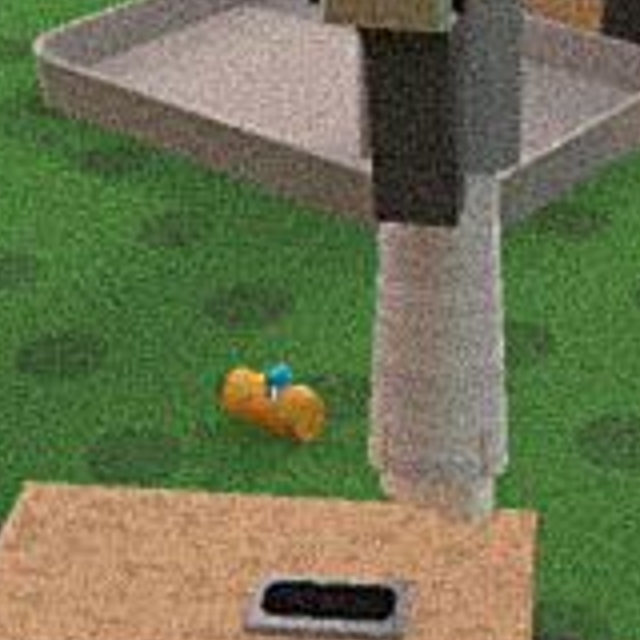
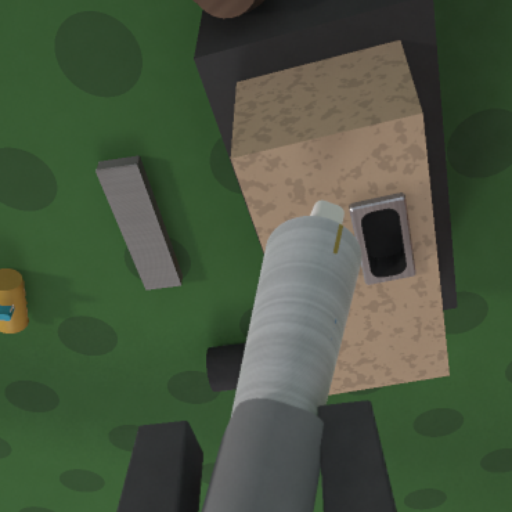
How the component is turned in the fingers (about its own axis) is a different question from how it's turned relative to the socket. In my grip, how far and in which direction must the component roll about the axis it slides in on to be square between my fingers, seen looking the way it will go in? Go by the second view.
26° counterclockwise

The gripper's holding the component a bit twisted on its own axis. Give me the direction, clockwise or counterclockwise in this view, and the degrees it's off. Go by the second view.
Clockwise, 26°

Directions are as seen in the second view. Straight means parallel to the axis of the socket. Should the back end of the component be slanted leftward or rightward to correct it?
It should be slanted rightward.

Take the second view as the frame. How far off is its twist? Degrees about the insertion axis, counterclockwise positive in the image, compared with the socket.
-31

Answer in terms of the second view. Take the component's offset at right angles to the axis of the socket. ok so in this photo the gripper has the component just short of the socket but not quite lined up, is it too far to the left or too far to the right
too far to the left

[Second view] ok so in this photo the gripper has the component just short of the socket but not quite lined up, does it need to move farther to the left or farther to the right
farther to the right

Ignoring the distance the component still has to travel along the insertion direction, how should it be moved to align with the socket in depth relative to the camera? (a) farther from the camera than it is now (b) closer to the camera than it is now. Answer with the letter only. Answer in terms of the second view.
a
